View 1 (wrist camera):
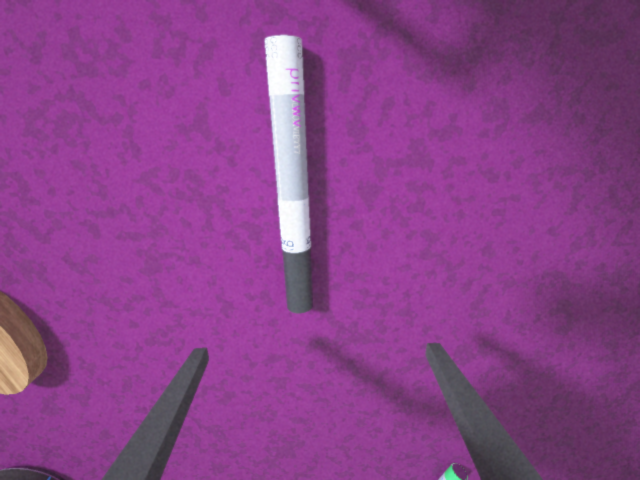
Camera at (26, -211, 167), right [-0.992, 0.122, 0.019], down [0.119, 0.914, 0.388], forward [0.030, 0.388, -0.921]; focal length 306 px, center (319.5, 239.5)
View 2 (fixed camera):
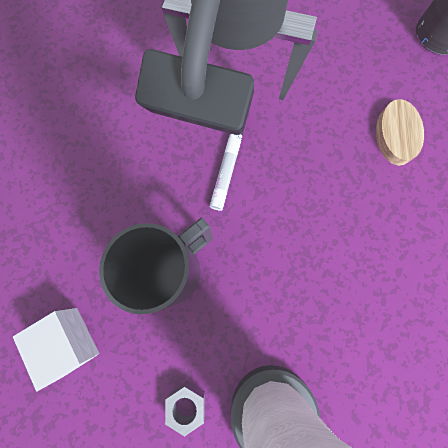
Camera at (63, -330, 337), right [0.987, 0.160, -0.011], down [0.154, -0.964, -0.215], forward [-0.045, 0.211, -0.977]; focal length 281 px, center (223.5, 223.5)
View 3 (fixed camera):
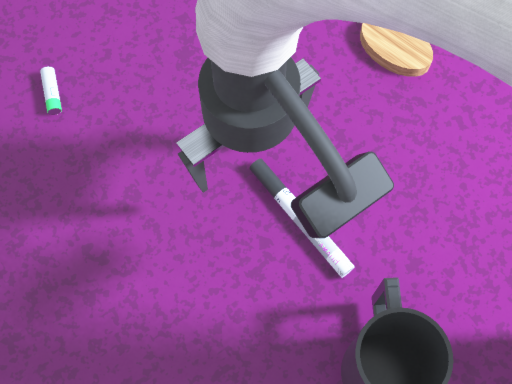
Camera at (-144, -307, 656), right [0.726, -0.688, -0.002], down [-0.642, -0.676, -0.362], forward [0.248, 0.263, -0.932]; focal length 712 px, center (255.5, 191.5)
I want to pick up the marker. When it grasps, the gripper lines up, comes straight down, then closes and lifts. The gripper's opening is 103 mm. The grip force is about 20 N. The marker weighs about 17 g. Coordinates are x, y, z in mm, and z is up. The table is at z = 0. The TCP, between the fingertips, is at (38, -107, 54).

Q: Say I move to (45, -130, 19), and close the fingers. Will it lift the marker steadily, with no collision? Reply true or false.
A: false

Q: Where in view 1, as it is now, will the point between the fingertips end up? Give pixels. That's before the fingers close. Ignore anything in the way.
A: (298, 273)

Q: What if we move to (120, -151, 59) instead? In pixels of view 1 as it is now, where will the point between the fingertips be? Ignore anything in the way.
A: (105, 298)

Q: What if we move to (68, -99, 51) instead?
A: (258, 364)

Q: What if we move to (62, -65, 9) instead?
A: (288, 355)

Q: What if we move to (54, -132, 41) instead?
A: (277, 294)

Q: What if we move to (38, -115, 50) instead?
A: (315, 332)
